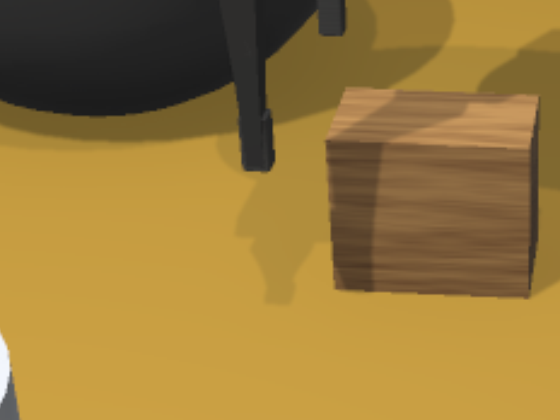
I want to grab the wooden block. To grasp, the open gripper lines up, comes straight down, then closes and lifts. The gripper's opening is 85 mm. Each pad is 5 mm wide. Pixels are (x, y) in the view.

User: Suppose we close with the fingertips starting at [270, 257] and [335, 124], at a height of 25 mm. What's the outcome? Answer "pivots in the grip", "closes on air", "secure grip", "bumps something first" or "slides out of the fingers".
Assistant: closes on air
